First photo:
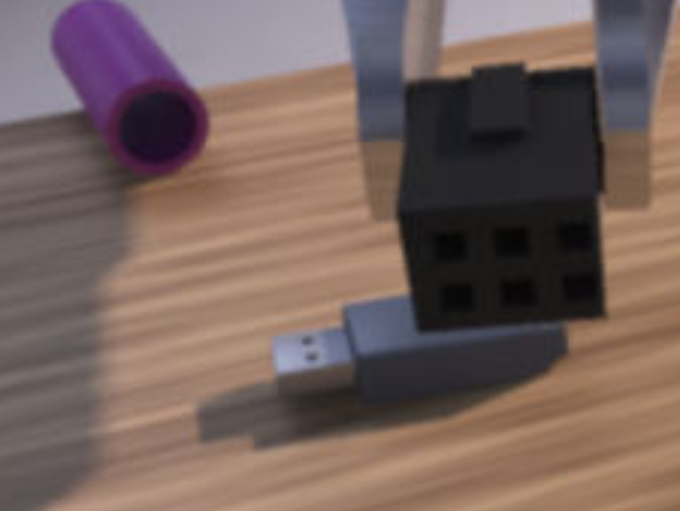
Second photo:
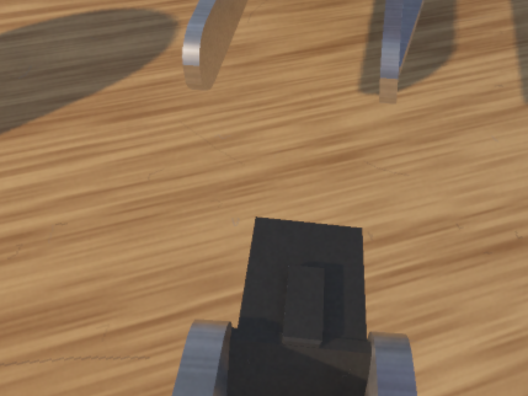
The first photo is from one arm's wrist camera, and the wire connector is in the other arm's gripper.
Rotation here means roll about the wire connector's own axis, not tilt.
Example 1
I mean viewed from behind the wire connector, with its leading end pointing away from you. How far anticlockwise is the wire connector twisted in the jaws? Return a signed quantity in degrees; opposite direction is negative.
-3
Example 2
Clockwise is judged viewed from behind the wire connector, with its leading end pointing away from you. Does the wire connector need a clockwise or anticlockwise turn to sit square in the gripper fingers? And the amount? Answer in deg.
3 degrees anticlockwise
